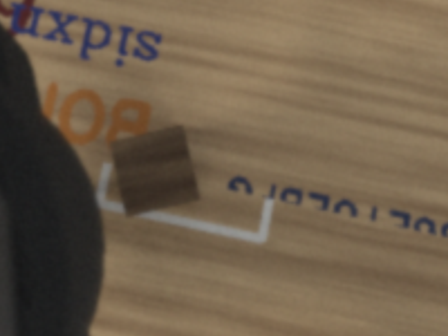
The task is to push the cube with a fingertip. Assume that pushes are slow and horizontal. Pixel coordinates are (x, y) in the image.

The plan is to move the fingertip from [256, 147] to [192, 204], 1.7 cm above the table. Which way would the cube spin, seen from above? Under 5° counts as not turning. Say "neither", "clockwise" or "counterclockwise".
clockwise
